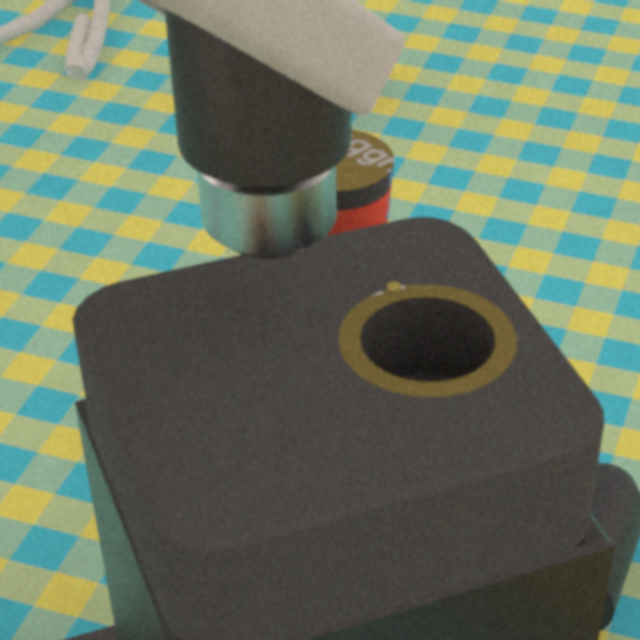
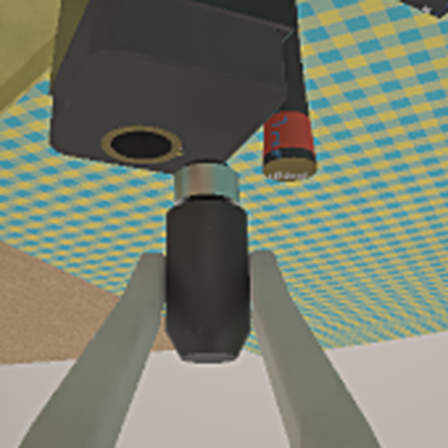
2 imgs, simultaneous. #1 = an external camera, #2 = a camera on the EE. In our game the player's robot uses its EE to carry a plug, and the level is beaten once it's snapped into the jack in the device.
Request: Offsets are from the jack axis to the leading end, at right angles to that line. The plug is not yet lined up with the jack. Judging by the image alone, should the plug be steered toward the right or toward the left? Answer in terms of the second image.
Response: Toward the left
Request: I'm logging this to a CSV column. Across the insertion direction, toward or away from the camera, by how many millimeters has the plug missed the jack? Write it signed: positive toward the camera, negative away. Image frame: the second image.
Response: 12
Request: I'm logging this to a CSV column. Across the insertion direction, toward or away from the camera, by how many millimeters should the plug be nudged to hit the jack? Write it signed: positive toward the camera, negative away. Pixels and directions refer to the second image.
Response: -12
